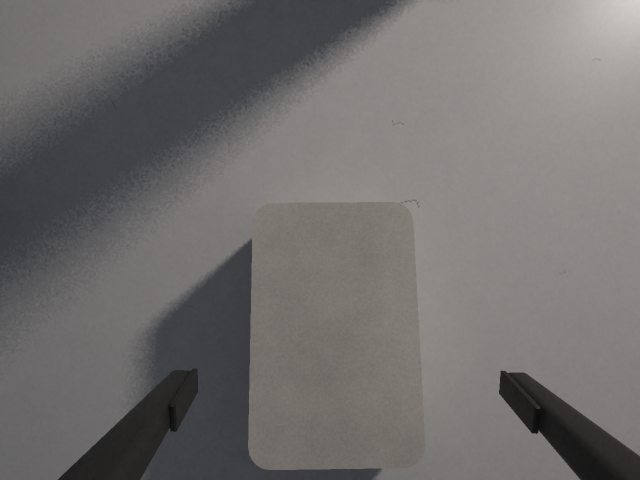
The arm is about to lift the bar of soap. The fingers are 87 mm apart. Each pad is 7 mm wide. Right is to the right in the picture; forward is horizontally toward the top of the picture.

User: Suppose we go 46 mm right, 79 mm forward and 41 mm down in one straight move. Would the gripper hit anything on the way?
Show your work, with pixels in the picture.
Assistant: Path of the gripper's tip: (349, 380) to (451, 170)
Height above the table: 53 mm to 12 mm
After 61 mm, a finger hits the bar of soap at (297, 242).
Answer: Yes.
